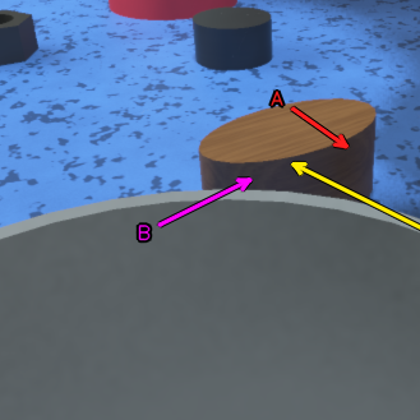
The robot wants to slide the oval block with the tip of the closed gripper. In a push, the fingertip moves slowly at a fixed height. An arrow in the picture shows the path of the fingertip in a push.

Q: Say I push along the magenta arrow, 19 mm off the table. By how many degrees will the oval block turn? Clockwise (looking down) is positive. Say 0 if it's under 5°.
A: 0
